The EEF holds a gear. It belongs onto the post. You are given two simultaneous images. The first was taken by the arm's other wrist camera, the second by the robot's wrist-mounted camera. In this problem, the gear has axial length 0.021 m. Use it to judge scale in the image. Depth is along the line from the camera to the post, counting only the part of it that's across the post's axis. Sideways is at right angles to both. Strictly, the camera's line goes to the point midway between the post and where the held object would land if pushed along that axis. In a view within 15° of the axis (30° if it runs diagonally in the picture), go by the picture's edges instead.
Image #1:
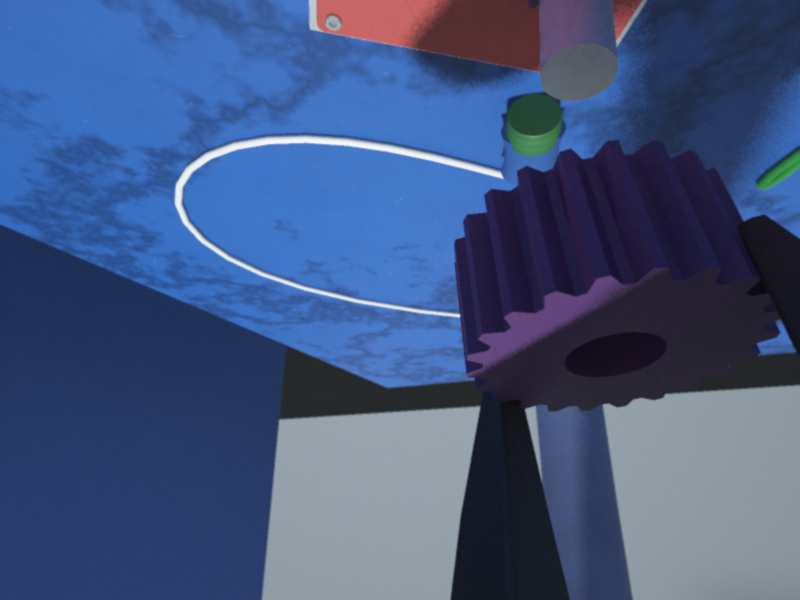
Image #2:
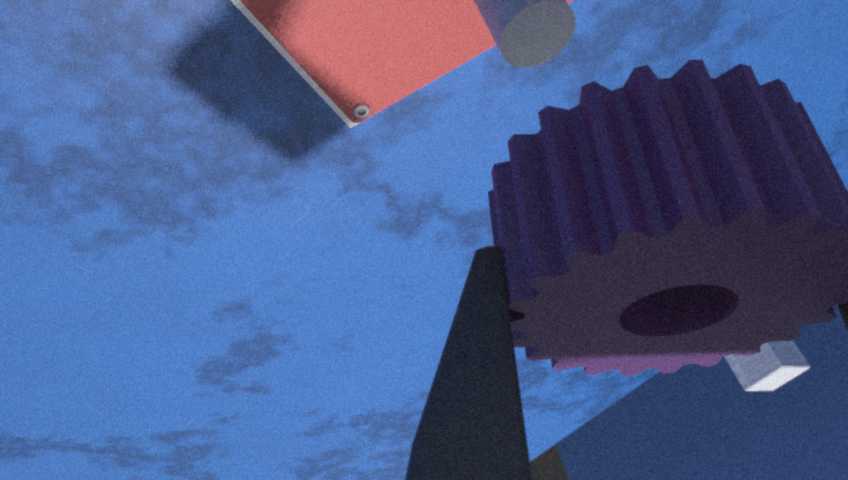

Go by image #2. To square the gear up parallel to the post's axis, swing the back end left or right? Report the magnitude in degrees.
right, 12 degrees
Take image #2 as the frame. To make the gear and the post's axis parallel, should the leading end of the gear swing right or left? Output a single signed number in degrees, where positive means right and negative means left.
-12
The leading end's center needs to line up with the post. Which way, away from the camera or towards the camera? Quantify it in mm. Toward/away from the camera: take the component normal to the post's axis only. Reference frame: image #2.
away, 0.1 mm
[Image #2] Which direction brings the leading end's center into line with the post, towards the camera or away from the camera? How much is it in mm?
away, 0.1 mm
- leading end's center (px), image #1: (582, 243)
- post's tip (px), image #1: (578, 74)
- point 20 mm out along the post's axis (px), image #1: (582, 163)
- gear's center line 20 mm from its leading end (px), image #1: (613, 351)
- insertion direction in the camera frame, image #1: [0.09, -0.92, 0.38]
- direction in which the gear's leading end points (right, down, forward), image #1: [-0.03, -0.83, 0.55]
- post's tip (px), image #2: (537, 35)
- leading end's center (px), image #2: (639, 178)
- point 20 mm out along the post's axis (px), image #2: (584, 116)
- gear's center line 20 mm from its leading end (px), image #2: (675, 306)
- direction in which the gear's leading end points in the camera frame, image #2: [-0.03, -0.83, 0.55]
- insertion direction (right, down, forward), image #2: [-0.26, -0.80, 0.54]
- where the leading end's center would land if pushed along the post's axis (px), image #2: (548, 28)
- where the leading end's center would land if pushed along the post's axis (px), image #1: (574, 82)
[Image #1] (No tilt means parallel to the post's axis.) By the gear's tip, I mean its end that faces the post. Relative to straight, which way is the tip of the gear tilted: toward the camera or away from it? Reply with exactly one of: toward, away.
away
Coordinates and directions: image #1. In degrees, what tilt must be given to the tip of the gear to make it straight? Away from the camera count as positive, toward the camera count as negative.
-9°
